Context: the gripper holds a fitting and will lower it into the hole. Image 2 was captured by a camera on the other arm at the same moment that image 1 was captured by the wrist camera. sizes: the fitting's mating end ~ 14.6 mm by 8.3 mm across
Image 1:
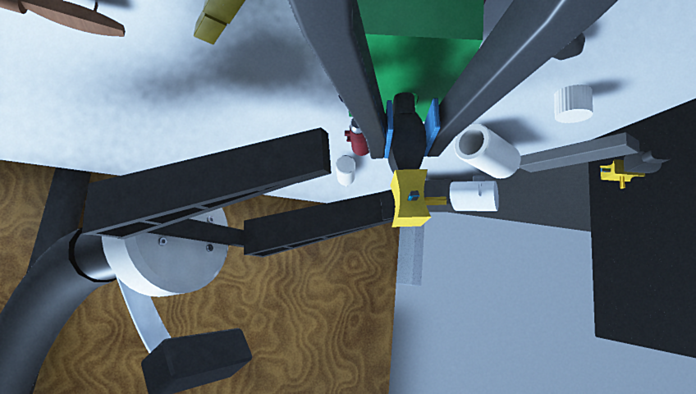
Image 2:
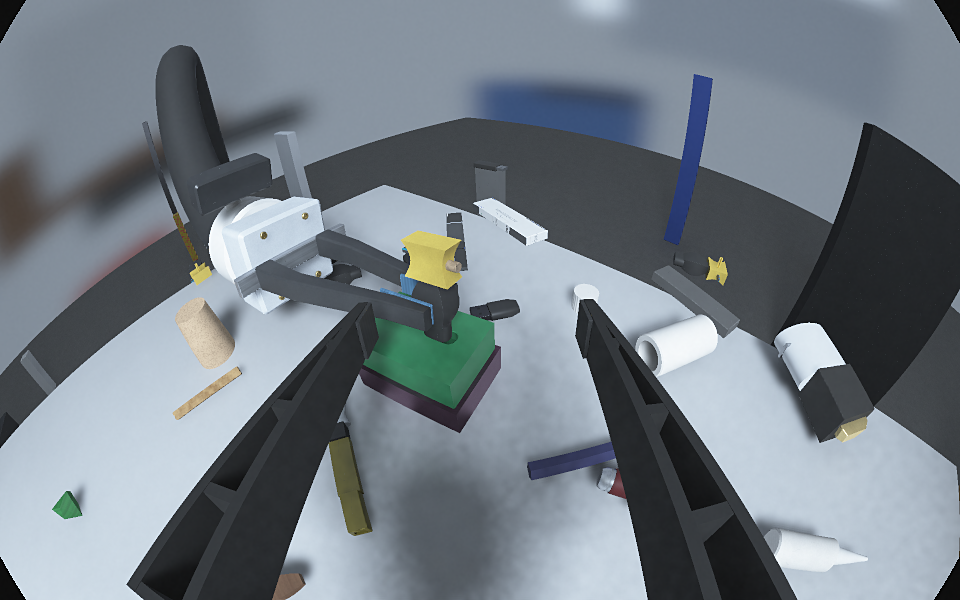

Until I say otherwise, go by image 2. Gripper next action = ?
Tilt the fitting's tail end 4° left and 6° towards the camera, pivoting on its leading end. Move the fitting 0.0025 m right. Then slide it straight in.
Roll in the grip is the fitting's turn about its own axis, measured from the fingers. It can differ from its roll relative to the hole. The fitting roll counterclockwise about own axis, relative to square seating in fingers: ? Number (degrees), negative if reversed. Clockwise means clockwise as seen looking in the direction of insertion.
-1
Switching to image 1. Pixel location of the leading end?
(402, 100)
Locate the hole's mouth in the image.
(406, 101)
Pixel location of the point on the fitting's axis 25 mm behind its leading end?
(406, 158)
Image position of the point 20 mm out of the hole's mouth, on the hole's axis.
(403, 146)
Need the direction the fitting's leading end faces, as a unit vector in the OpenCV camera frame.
[-0.02, -0.98, 0.22]
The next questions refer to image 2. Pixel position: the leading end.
(438, 334)
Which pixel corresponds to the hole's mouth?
(443, 334)
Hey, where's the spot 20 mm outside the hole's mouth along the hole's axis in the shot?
(438, 304)
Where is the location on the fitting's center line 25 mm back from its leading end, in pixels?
(434, 292)
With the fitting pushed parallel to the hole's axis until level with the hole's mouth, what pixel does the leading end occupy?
(438, 335)
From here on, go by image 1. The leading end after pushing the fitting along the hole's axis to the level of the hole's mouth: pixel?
(402, 99)
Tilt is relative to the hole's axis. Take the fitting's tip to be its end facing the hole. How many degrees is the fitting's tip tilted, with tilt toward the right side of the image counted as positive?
-7°
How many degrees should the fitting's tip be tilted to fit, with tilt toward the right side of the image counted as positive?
7°
